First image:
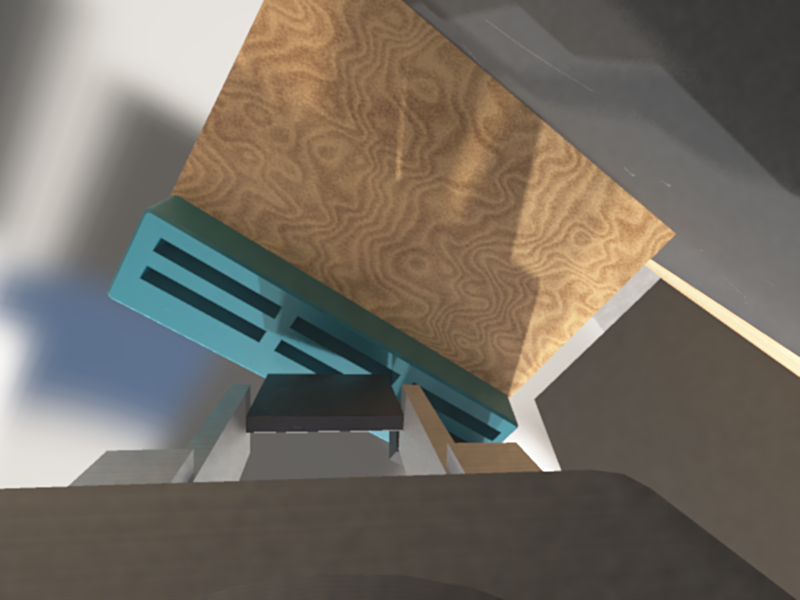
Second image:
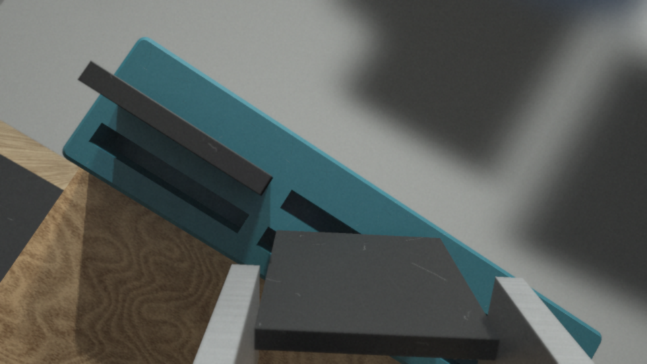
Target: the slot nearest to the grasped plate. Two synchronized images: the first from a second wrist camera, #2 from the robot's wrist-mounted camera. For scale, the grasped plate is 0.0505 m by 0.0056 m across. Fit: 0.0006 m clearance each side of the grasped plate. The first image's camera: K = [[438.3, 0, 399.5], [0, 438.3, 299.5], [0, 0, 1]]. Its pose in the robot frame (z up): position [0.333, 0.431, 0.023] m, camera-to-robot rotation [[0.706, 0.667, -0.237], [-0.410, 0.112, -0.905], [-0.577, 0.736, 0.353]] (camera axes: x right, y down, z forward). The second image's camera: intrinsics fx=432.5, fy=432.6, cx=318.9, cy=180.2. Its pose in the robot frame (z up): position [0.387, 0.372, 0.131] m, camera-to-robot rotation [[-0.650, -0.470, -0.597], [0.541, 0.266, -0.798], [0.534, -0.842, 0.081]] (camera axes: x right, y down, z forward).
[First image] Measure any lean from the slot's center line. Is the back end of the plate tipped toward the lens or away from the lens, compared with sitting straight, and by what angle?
Toward the lens, 20°
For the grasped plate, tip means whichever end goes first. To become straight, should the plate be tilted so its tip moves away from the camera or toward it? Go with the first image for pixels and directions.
It should be tilted so its tip moves toward the camera.
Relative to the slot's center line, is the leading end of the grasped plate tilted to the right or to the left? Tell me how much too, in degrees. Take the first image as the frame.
3° left
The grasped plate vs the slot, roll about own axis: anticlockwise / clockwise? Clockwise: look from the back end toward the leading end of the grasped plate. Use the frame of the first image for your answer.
Anticlockwise
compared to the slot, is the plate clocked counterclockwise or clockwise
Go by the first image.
counterclockwise
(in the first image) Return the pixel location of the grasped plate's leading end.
(328, 379)
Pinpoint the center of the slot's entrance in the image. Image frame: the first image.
(330, 373)
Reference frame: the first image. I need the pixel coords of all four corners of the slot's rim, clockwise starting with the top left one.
(281, 339), (383, 395), (375, 405), (273, 350)
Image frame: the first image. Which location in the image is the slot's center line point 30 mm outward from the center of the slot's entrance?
(320, 421)
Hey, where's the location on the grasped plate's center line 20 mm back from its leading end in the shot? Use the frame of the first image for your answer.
(327, 395)
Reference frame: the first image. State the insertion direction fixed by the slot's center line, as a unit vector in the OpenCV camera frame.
[-0.02, -0.44, 0.90]
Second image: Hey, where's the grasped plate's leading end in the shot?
(357, 241)
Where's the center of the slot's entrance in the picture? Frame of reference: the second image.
(354, 242)
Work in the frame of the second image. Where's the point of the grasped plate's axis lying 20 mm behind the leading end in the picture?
(363, 275)
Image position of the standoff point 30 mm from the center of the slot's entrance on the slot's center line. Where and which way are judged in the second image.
(378, 257)
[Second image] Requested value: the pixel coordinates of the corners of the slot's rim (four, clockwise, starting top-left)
(291, 189), (425, 274), (414, 293), (279, 207)
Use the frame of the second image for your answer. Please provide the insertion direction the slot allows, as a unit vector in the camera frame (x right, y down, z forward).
[-0.13, 0.02, 0.99]
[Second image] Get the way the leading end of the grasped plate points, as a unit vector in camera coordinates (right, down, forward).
[0.00, -0.31, 0.95]
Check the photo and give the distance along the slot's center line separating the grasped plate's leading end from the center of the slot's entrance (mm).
3.8
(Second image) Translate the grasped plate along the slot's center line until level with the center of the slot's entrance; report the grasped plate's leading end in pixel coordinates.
(355, 240)
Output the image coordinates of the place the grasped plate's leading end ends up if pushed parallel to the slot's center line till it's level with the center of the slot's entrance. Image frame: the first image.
(329, 374)
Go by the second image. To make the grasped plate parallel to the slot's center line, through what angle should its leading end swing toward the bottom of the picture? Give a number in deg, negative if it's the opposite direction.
19
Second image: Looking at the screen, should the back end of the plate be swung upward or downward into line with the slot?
upward
